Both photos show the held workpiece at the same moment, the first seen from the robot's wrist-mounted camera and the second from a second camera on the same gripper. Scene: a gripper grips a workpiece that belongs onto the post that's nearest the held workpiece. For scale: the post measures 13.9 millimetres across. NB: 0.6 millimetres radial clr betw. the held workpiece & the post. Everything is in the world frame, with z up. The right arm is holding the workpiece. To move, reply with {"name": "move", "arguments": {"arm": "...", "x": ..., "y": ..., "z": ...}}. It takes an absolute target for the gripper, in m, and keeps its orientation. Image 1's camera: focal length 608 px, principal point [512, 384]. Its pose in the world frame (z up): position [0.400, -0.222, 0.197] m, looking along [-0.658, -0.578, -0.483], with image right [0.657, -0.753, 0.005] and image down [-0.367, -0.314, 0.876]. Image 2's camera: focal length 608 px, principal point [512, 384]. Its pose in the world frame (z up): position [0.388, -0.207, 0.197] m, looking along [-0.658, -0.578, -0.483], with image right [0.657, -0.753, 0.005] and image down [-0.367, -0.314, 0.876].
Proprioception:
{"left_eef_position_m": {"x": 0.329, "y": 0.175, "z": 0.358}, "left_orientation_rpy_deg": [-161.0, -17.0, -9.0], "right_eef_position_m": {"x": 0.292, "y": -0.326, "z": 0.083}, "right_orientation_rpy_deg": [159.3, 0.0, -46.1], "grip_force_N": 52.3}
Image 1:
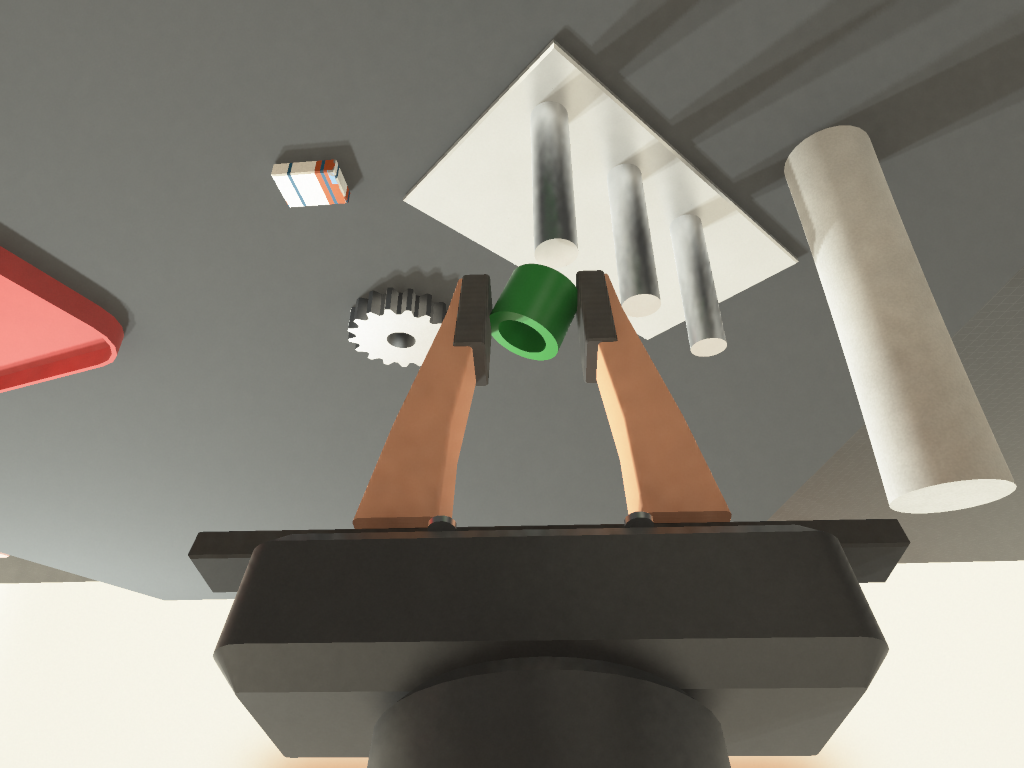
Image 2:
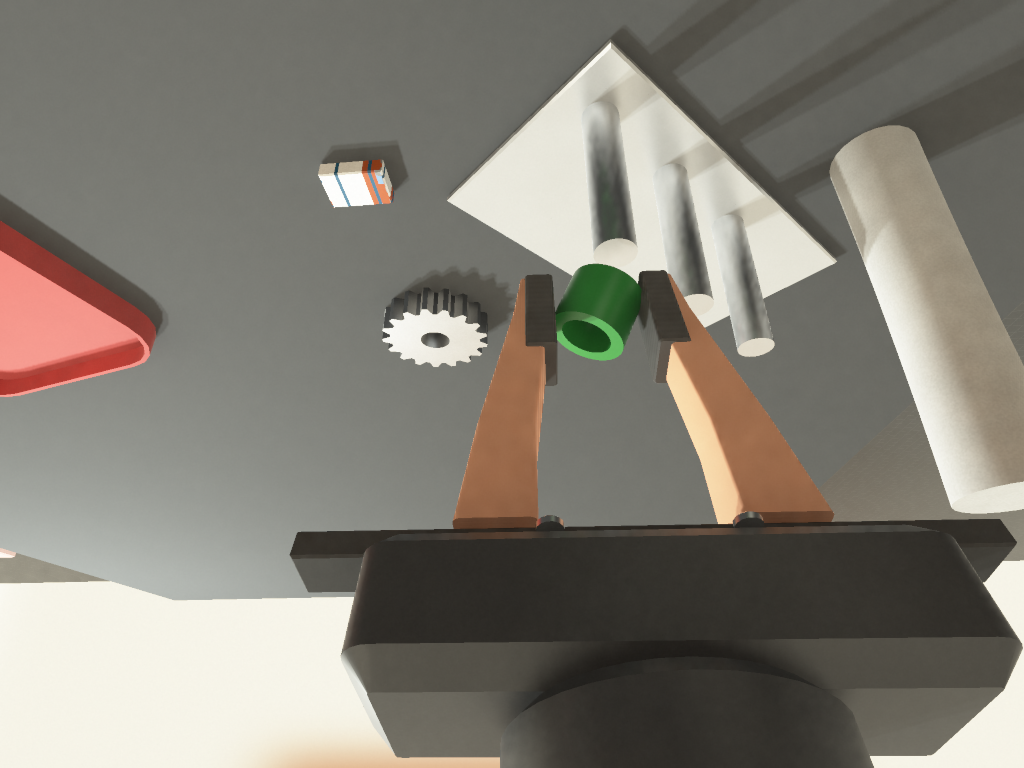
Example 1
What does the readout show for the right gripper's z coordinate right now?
0.083

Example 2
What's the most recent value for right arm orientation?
[159.3, 0.0, -46.1]

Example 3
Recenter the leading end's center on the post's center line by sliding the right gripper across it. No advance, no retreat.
{"name": "move", "arguments": {"arm": "right", "x": 0.294, "y": -0.329, "z": 0.083}}
